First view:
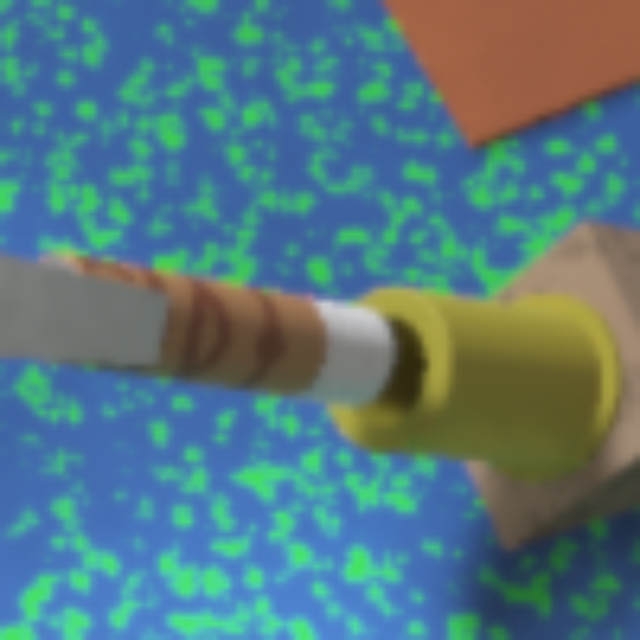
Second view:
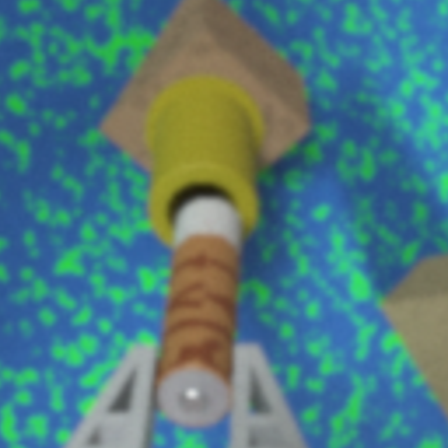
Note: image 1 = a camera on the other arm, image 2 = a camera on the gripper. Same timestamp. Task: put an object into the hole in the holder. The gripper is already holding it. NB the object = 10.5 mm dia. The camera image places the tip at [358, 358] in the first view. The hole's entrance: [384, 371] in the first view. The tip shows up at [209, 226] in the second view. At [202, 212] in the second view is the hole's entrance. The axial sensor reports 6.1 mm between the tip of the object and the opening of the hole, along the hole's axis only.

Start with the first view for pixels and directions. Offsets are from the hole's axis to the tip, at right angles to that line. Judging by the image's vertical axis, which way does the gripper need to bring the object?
Down
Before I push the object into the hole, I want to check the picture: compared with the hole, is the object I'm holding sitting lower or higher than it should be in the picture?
higher
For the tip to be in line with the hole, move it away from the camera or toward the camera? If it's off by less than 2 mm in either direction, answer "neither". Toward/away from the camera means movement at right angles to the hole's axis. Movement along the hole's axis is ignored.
neither
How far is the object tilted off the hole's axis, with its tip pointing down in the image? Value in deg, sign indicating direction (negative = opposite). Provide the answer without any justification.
1.9
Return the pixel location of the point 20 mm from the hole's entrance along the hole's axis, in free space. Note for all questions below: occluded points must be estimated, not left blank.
[262, 357]
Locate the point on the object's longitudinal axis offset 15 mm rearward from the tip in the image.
[262, 342]
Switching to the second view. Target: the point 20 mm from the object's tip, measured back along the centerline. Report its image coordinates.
[202, 295]
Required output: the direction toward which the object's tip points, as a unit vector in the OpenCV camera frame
[0.00, -0.49, 0.87]
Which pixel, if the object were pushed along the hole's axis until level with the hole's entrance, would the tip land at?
[209, 206]
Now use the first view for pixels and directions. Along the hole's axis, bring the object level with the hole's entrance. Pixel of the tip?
[394, 362]
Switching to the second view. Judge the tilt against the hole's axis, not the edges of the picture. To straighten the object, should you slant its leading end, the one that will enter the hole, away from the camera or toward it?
toward
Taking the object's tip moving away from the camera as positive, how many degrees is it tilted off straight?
1.6°
